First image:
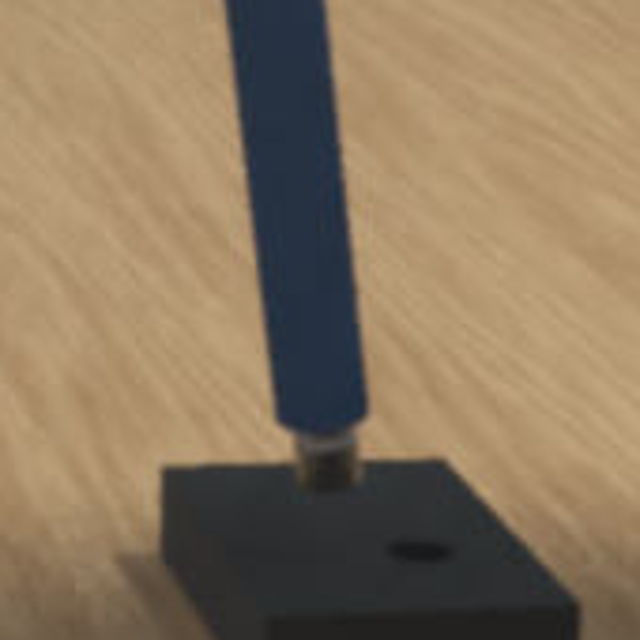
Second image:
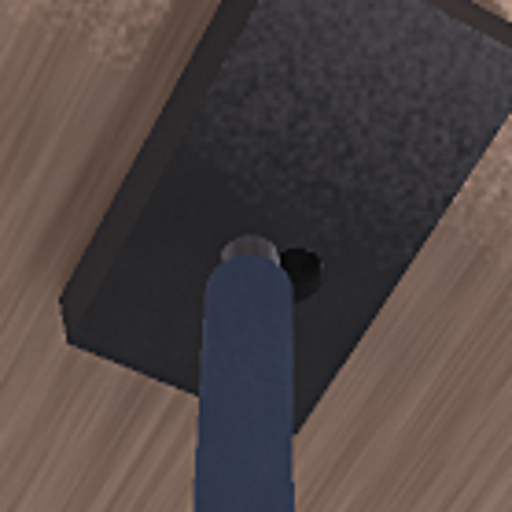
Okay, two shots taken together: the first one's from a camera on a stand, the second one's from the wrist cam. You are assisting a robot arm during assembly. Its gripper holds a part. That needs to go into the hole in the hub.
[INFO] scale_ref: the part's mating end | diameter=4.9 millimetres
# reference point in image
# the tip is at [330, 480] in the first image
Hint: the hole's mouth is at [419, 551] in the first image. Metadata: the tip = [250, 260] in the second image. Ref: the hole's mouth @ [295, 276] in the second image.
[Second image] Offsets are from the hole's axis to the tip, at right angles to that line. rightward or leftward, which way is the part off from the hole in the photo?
leftward
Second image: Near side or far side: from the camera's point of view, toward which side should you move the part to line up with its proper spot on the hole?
Far side
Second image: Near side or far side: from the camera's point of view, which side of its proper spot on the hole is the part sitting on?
Near side
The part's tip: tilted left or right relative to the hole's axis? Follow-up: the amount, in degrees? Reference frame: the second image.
Right, 10°
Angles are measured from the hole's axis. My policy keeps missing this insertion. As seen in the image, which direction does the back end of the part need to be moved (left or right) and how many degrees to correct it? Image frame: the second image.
Right, 10 degrees
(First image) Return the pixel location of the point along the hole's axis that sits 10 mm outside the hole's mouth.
[423, 424]
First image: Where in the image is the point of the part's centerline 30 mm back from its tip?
[285, 93]
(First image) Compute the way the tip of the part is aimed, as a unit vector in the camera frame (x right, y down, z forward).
[0.03, 0.83, 0.56]
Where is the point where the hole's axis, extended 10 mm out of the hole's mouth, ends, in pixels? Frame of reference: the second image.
[317, 337]
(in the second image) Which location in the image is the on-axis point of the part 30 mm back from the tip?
[244, 476]
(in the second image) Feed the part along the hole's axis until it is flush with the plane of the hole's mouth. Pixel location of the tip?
[239, 229]
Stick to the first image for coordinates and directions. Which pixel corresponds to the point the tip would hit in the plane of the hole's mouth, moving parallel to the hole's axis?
[328, 547]
